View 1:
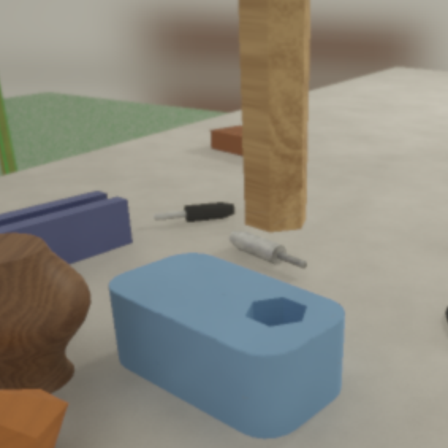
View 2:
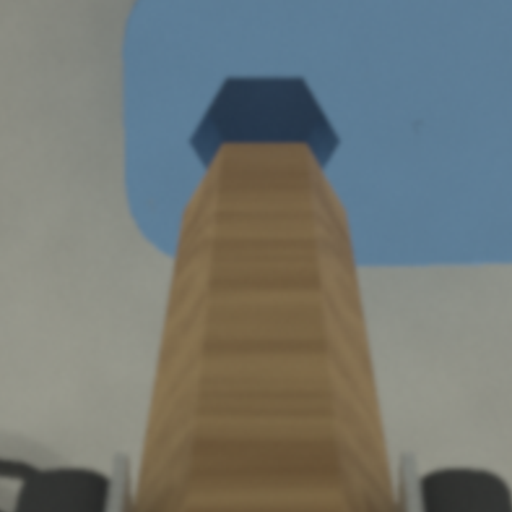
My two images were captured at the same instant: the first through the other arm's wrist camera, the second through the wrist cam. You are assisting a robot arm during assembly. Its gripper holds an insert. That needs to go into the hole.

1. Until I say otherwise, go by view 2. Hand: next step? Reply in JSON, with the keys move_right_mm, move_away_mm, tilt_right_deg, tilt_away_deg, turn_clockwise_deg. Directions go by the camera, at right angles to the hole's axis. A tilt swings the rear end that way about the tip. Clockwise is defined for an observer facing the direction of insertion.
{"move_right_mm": 0.0, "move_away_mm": 0.0, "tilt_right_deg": 0, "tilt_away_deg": 0, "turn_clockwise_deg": 0}
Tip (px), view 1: (276, 221)
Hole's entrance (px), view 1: (276, 311)
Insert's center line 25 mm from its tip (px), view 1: (275, 135)
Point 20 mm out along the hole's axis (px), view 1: (276, 252)
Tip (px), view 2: (264, 211)
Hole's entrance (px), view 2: (264, 141)
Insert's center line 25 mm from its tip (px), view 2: (264, 290)
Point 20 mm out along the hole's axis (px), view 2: (264, 185)
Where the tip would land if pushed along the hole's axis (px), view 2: (264, 141)
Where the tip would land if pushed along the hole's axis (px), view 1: (276, 311)
